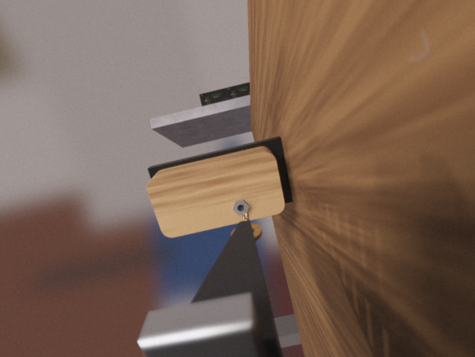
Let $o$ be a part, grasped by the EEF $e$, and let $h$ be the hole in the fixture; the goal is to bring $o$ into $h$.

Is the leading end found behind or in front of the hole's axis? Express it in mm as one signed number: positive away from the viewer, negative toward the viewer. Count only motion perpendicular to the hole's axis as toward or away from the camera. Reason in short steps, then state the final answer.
Leading end at [245, 215], hole at [241, 208]
Gap along the axis ≈ 20.5 mm
Pushed straight in, it lands at [243, 202]
Its miss has a component of 5.5 px toward the viewer
Scale that way ≈ 1.39 px/mm
Offset = 5.5 / 1.39 = 4.0 mm
Answer: -4.0
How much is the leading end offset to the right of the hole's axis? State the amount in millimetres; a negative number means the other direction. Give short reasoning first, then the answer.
Leading end at [245, 215], hole at [241, 208]
Gap along the axis ≈ 20.5 mm
Pushed straight in, it lands at [243, 202]
Its miss has a component of 3.4 px to the right
Scale that way ≈ 1.5 px/mm
Offset = 3.4 / 1.5 = 2.3 mm
Answer: 2.3
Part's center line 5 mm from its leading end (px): [245, 219]
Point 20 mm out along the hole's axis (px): [242, 221]
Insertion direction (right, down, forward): [-0.03, -0.28, 0.96]
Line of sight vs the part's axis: 29°
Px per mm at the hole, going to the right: 1.5
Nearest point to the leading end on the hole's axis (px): [242, 221]
